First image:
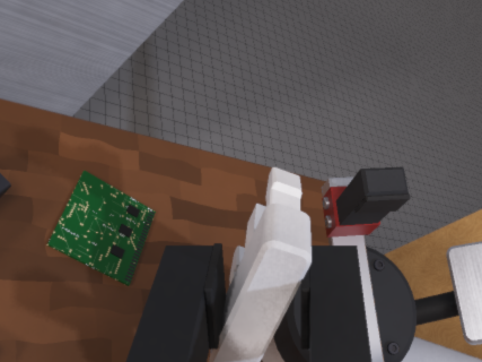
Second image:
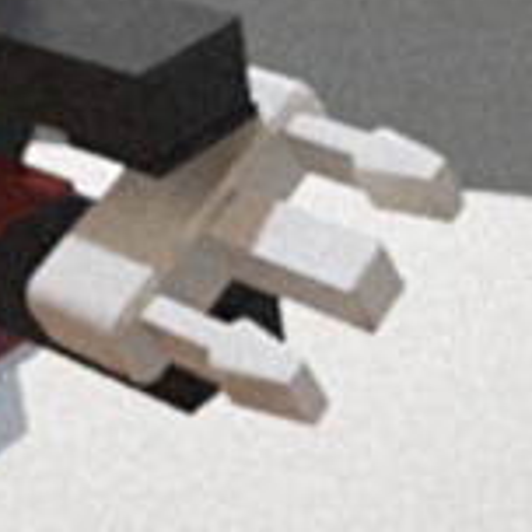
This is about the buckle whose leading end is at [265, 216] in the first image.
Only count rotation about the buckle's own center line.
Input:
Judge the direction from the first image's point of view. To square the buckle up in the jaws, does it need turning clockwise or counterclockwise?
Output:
counterclockwise

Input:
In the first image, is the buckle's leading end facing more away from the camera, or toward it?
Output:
away

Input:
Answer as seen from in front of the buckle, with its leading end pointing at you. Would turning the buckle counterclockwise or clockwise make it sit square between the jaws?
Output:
clockwise

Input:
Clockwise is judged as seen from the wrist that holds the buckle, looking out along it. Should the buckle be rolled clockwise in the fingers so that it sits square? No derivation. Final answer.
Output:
no
